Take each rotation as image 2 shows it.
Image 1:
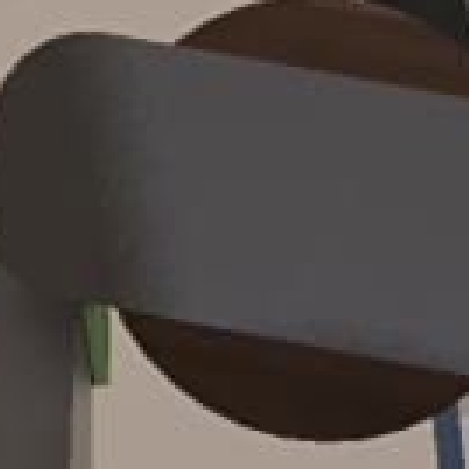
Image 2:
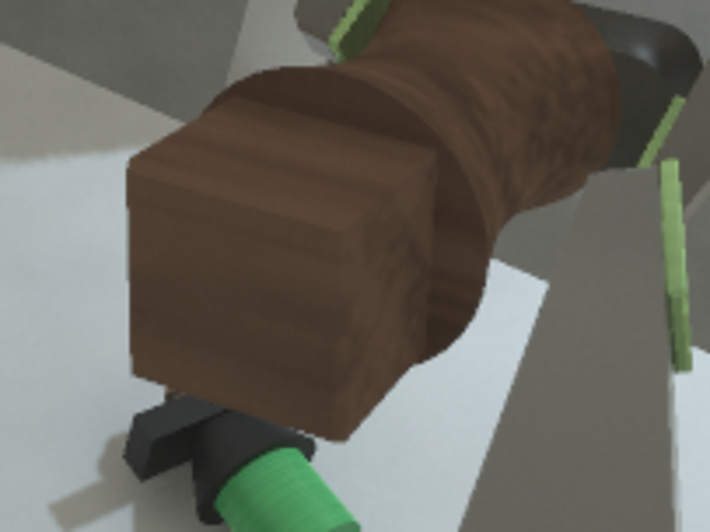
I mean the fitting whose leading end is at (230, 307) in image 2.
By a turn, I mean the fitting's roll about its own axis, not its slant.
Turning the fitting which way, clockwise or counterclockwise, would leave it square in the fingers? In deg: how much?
clockwise, 15 degrees
